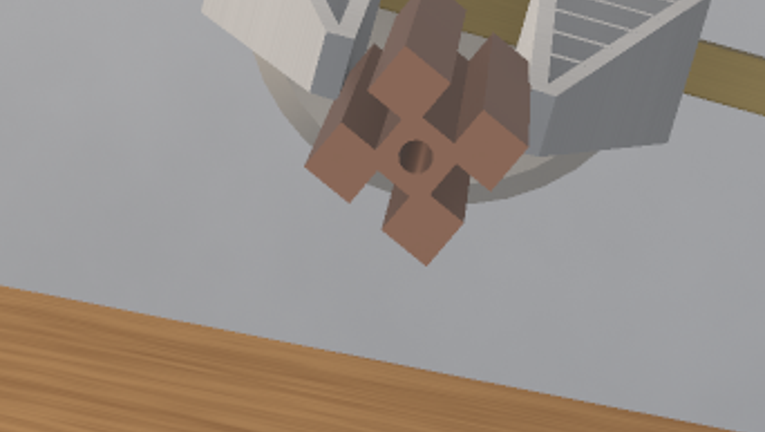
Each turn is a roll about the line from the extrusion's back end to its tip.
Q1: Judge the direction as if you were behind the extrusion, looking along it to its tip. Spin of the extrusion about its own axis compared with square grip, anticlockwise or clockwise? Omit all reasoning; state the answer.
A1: Anticlockwise
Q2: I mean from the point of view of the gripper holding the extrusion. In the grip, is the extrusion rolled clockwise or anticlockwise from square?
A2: Anticlockwise
